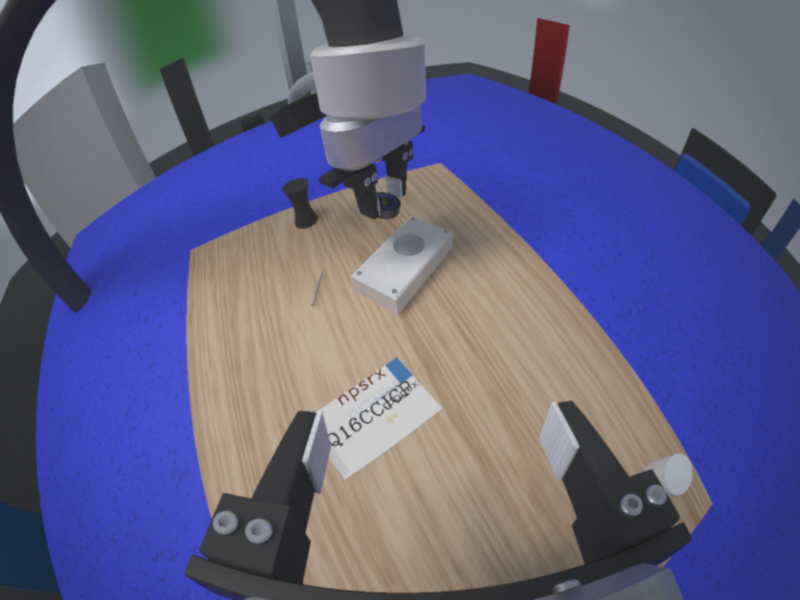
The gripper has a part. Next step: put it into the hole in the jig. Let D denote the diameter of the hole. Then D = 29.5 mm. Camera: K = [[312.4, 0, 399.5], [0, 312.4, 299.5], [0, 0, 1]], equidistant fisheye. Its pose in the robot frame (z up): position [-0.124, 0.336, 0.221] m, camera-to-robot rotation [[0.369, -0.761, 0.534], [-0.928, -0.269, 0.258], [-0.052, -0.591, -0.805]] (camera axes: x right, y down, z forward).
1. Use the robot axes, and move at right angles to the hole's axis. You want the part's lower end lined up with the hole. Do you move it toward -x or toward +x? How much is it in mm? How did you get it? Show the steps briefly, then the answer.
Move to the right ≈ 20.7 mm, along [0.42, -0.91, 0.00]
Move away from the viewer ≈ -15.5 mm, along [0.91, 0.42, 0.00]
x: 20.7 × 0.42 + -15.5 × 0.91 = -5.4 mm
So: -x, 5.4 mm
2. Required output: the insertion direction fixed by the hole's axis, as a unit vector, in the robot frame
[0.00, 0.00, -1.00]
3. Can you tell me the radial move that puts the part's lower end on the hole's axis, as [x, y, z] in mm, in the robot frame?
[-5.2, -25.3, 0.0]
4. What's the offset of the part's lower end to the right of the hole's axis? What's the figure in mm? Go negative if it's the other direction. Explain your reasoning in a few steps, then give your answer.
Bottom at [383, 209], hole at [408, 244]
Gap along the axis ≈ 31.4 mm
Pushed straight in, it lands at [385, 235]
Its miss has a component of 22.1 px to the left
Scale that way ≈ 1.07 px/mm
Offset = 22.1 / 1.07 = 20.7 mm
So: -20.7
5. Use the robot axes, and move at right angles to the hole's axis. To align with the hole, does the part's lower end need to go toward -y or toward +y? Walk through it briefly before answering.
Move to the right ≈ 20.7 mm, along [0.42, -0.91, 0.00]
Move away from the viewer ≈ -15.5 mm, along [0.91, 0.42, 0.00]
y: 20.7 × -0.91 + -15.5 × 0.42 = -25.3 mm
So: -y
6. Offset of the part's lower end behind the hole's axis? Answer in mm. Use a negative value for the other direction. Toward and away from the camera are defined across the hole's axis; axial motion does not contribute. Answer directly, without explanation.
15.5
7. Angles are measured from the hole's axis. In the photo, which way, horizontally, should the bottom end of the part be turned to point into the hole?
Right
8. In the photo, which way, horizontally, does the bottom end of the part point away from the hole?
Left
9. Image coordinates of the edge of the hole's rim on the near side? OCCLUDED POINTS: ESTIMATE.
[410, 256]
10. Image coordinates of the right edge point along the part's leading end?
[399, 211]
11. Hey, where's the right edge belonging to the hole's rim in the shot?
[424, 243]
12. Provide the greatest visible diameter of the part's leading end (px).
33 px
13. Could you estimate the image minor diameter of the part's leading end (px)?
19 px
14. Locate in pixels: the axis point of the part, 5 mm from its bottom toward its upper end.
[383, 204]
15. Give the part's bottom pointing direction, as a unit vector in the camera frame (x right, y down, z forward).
[-0.19, 0.60, 0.77]
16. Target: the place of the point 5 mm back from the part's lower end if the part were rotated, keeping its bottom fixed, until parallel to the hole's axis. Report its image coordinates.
[382, 204]
